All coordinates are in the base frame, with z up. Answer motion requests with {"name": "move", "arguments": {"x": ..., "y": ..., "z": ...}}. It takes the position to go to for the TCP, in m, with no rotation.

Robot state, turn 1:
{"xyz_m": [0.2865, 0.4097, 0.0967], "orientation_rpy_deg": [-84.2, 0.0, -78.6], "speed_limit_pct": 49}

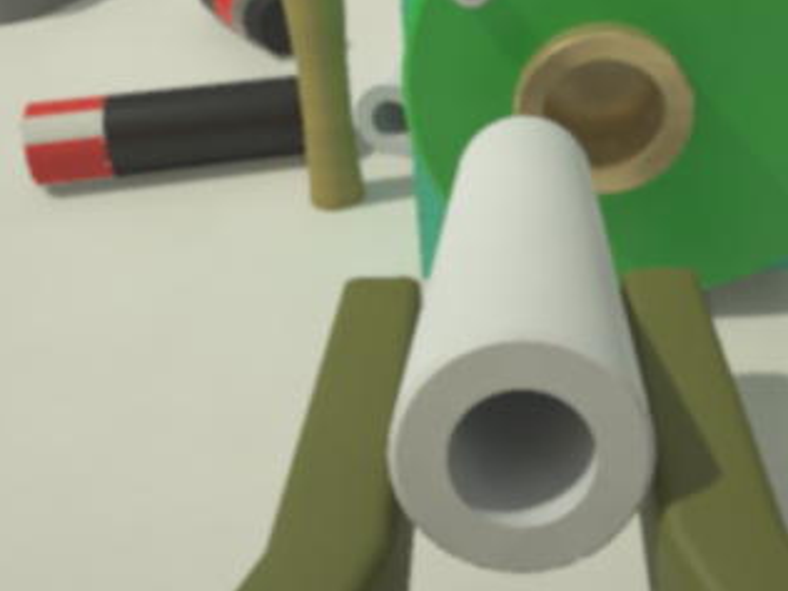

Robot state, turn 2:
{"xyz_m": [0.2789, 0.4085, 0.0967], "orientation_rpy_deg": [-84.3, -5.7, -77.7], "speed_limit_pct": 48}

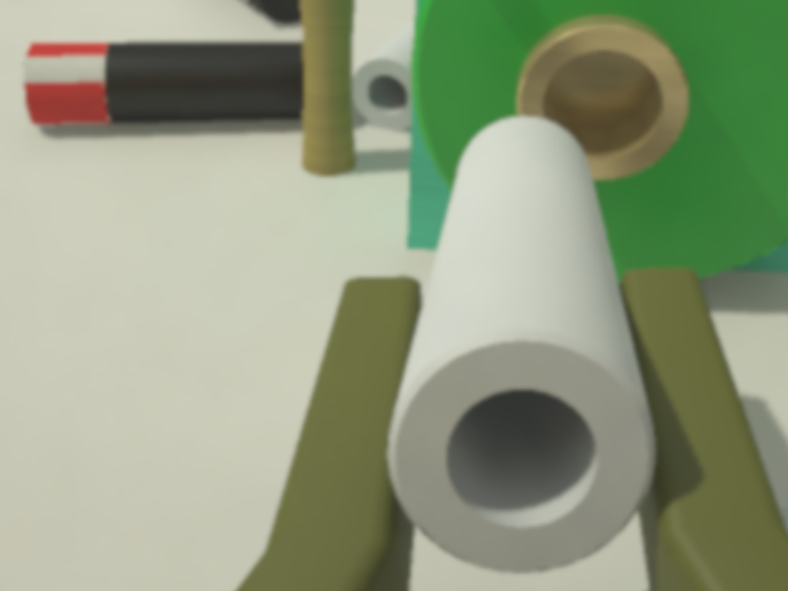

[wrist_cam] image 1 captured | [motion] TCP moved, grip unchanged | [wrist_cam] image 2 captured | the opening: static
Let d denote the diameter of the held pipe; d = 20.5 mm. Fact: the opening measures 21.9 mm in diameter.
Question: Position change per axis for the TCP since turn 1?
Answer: [-0.0076, -0.0012, 0.0000]
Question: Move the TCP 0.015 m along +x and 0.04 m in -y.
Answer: {"name": "move", "arguments": {"x": 0.2939, "y": 0.3685, "z": 0.0967}}
